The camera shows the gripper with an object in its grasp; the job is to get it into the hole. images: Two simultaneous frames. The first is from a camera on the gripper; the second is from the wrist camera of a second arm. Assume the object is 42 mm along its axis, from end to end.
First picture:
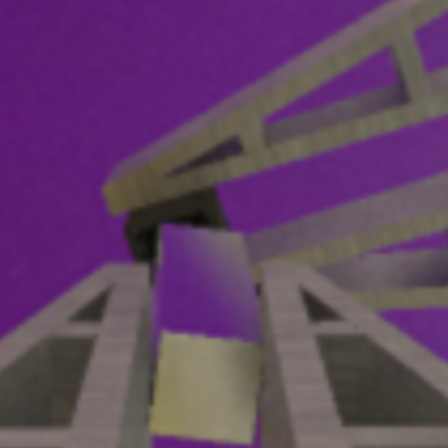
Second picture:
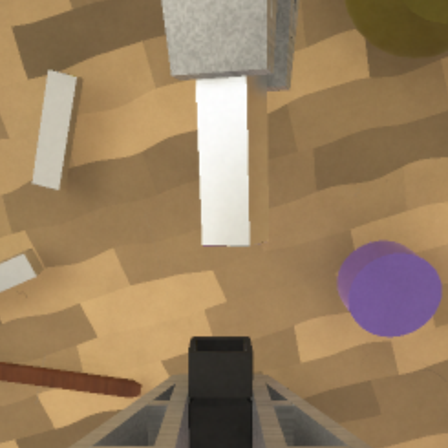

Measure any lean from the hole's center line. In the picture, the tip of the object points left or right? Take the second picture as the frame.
right
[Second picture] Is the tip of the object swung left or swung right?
It's swung right.
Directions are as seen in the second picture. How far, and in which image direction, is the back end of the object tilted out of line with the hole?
2° to the left
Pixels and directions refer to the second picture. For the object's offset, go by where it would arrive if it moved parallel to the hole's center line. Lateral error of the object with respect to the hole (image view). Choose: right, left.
Right
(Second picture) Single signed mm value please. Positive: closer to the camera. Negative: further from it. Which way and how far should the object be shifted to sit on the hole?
-4
